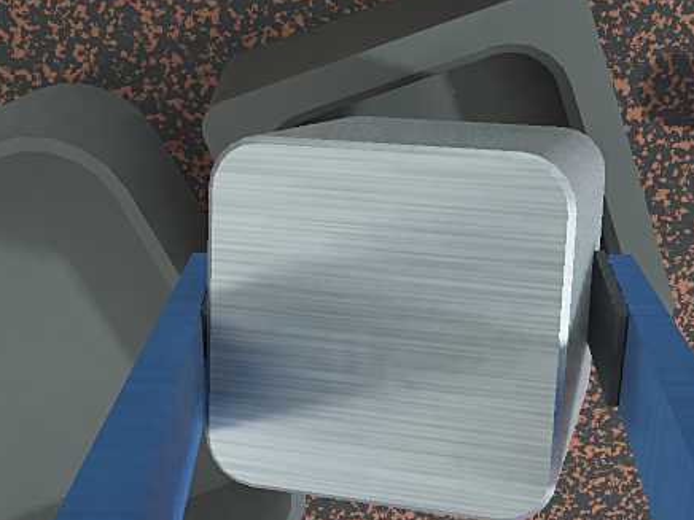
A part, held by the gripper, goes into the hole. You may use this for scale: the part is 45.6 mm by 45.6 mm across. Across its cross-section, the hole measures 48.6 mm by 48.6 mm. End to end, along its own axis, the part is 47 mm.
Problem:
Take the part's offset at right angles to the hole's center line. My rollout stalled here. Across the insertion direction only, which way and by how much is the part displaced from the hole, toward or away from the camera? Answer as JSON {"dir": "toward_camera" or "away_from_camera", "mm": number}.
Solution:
{"dir": "away_from_camera", "mm": 2.1}

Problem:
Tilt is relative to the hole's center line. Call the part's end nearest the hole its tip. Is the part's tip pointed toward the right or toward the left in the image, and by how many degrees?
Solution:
Toward the right, 12°

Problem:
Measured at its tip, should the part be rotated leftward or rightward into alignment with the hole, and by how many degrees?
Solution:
Leftward, 12°

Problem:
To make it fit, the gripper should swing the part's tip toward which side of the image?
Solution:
Left

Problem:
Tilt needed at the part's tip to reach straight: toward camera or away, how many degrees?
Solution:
Toward, 18°

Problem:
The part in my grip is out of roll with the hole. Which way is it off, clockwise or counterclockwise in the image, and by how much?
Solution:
Clockwise, by 20°.

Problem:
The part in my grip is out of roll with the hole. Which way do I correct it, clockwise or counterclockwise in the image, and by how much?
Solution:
Counterclockwise, by 20°.
